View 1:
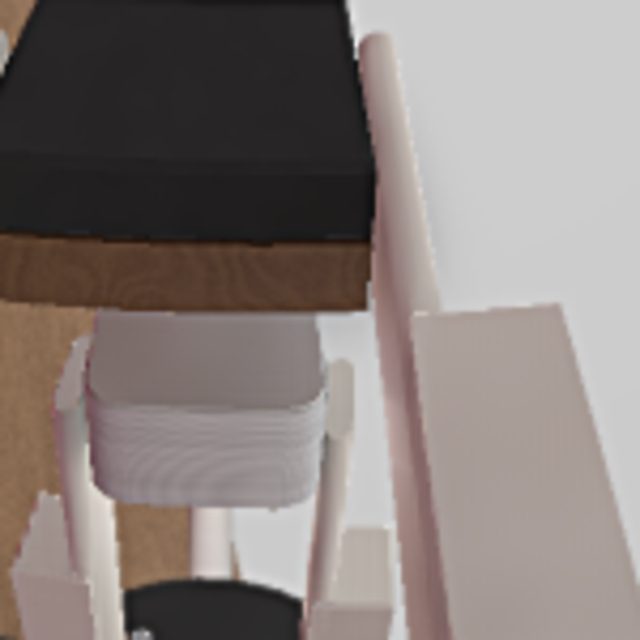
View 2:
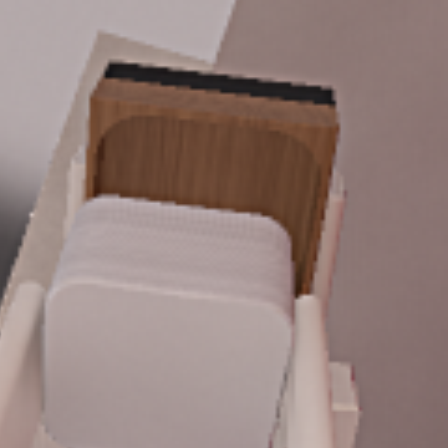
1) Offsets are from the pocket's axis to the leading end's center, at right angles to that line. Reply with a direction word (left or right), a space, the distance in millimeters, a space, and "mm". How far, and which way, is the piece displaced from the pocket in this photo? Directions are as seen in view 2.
left 2.5 mm
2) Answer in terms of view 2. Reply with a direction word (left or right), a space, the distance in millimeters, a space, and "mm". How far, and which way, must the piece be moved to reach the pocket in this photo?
right 2.5 mm
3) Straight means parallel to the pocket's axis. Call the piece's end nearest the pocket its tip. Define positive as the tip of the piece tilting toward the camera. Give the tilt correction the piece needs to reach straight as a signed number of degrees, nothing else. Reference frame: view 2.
-3
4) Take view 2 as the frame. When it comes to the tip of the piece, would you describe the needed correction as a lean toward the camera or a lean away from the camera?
Away
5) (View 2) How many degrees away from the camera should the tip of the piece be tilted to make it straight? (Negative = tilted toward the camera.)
3°
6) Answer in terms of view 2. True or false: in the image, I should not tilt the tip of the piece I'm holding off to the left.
True
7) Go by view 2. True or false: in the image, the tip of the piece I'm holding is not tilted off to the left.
False
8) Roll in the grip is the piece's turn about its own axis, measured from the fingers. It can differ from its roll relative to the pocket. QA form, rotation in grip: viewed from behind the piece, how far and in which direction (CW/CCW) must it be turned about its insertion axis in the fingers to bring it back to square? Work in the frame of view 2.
6° CCW
